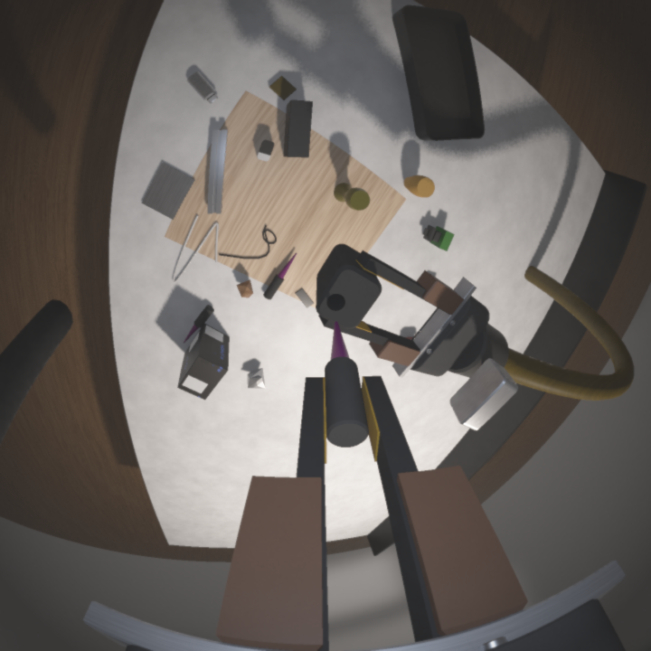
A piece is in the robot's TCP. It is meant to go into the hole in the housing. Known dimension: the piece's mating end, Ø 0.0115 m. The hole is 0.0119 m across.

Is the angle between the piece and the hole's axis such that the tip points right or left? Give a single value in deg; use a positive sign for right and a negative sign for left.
0
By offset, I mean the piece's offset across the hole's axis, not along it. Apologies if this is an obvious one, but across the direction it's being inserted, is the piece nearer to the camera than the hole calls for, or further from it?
further
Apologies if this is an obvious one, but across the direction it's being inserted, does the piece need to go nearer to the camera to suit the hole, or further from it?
nearer
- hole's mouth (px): x=336, y=302
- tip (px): x=336, y=323
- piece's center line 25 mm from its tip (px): x=338, y=344
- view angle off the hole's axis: 24°
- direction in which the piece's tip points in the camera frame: [-0.02, -0.48, 0.88]
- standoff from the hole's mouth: 7.8 mm
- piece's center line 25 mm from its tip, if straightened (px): x=338, y=344
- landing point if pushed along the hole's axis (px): x=335, y=317
